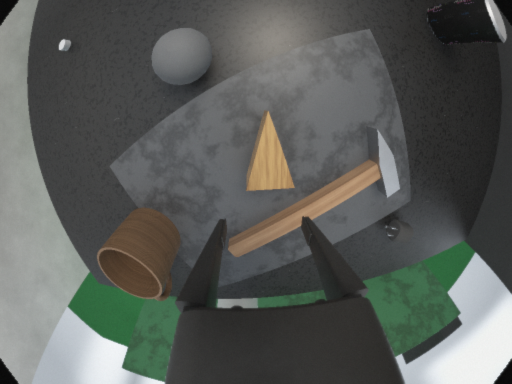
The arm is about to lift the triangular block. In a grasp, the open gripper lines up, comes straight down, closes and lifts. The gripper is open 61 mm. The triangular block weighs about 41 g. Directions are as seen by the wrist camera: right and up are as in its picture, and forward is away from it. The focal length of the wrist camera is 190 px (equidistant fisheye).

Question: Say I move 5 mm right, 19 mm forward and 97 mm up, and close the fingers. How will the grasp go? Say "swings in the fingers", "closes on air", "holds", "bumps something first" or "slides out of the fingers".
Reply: holds
